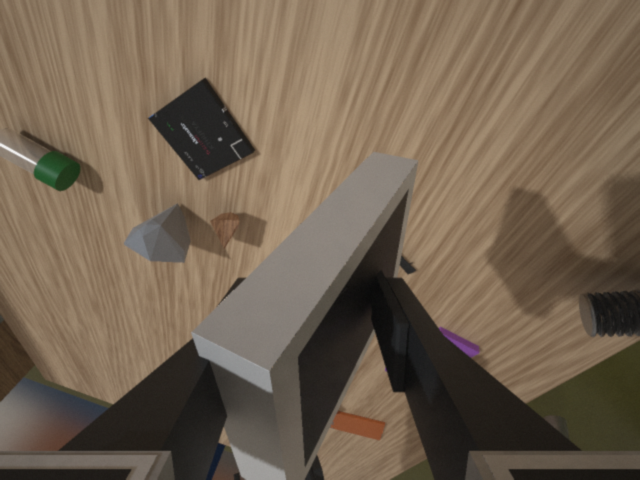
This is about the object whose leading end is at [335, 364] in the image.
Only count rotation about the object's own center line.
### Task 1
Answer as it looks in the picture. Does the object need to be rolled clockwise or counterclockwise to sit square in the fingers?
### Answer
counterclockwise

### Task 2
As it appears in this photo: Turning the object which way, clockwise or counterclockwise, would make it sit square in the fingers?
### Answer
counterclockwise
